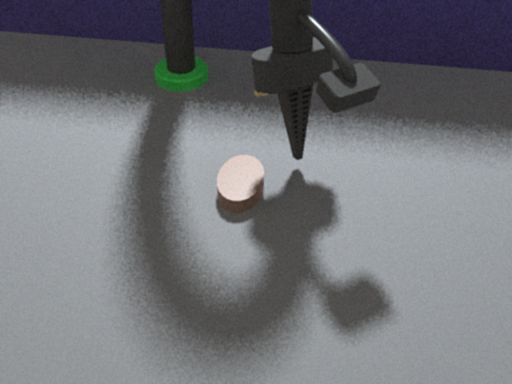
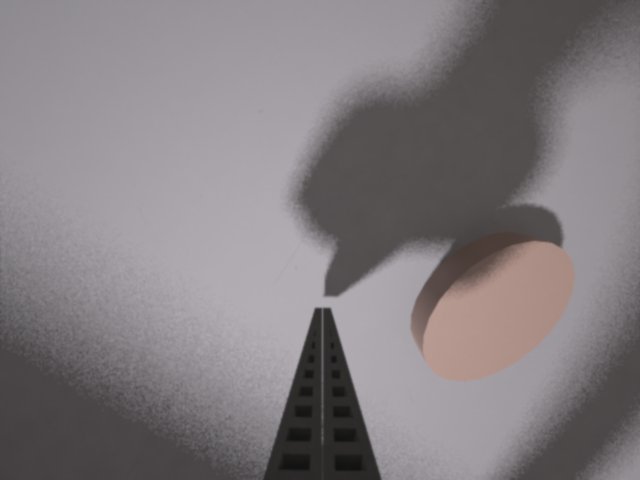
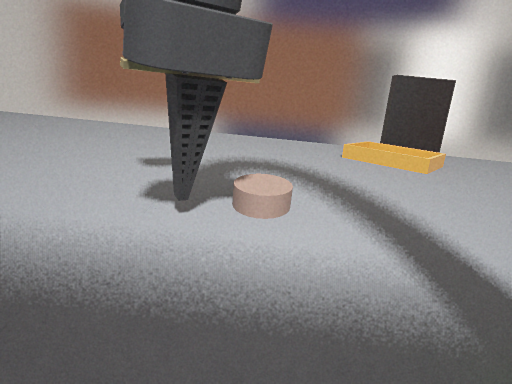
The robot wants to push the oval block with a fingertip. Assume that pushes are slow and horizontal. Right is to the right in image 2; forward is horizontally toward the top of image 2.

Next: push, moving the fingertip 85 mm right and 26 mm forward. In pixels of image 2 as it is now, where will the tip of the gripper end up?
[486, 271]

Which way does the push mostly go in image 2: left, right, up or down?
right

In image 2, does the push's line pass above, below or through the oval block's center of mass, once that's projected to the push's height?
Above it

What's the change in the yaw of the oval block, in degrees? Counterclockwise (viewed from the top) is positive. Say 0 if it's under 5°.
-26
